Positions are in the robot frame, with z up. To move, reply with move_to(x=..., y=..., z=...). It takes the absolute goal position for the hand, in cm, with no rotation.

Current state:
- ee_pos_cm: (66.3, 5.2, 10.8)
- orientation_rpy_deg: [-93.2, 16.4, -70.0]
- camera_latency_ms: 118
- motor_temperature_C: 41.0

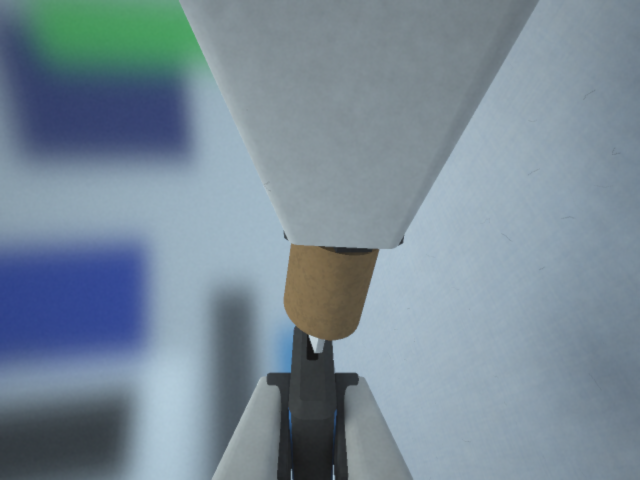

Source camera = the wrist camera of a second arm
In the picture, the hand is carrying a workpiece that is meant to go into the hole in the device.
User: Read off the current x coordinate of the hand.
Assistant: 66.3 cm
